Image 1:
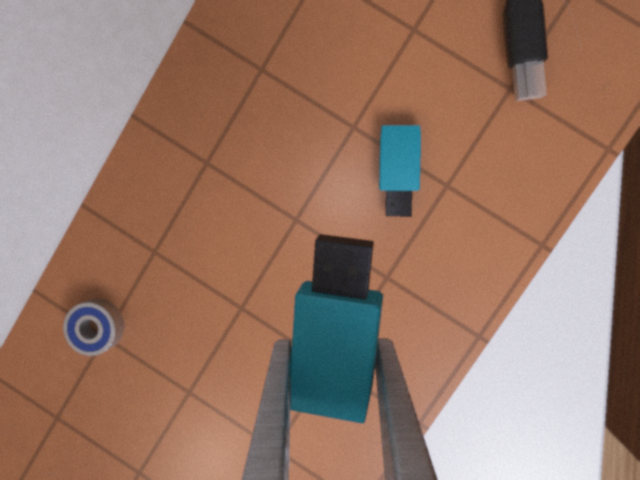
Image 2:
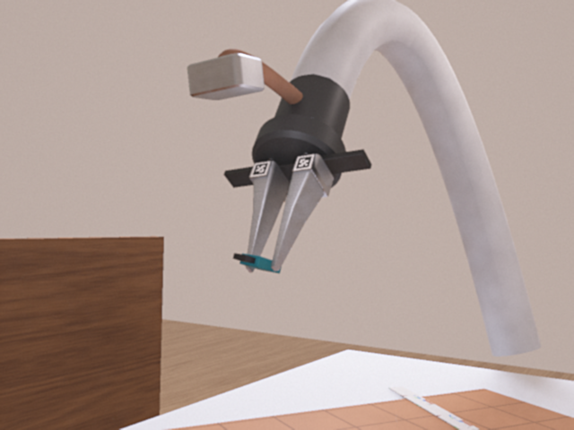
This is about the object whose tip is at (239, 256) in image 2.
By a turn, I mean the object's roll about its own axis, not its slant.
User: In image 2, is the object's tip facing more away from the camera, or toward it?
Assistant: Toward
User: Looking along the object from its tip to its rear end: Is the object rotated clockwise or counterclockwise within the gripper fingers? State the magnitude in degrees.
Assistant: 12° clockwise
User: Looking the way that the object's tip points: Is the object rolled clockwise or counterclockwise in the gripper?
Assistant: Counterclockwise
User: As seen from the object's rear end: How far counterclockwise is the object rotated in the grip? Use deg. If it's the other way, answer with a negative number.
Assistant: 12
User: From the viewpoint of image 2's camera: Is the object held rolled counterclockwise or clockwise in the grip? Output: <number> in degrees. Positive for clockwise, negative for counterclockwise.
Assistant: 12
